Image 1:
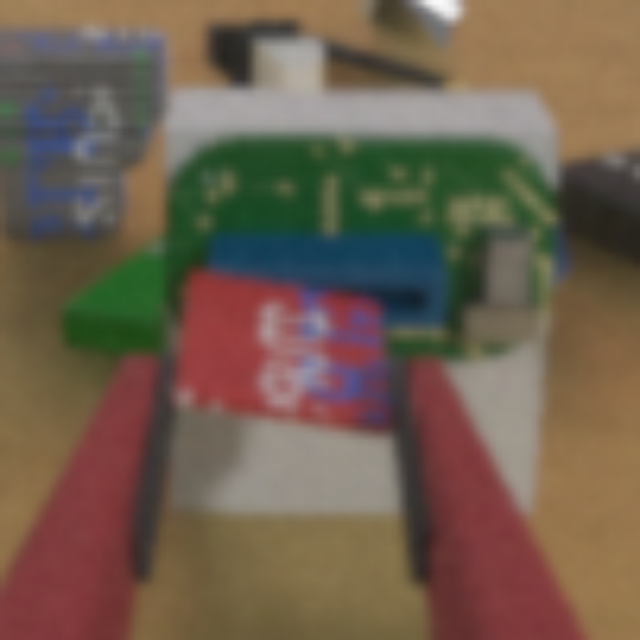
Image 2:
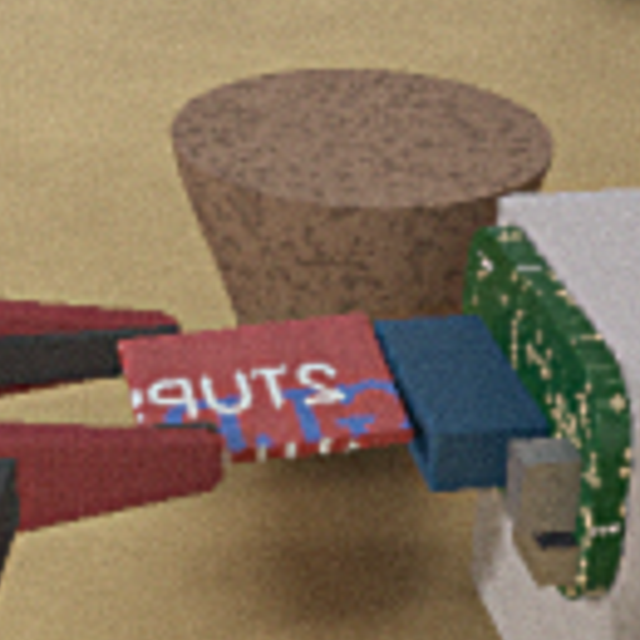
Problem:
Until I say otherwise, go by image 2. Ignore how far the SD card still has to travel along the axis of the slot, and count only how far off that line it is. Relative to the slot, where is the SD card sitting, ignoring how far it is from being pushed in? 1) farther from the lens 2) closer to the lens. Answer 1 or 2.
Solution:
1
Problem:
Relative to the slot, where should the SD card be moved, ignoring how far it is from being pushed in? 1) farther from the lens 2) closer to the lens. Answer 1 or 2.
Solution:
2
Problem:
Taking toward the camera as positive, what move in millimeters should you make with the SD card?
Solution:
4.3 mm
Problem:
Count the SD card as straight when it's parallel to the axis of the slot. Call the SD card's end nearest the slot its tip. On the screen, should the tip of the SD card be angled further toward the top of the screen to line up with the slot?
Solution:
No
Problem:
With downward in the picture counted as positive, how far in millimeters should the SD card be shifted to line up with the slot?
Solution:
+3.7 mm
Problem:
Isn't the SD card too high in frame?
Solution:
Yes
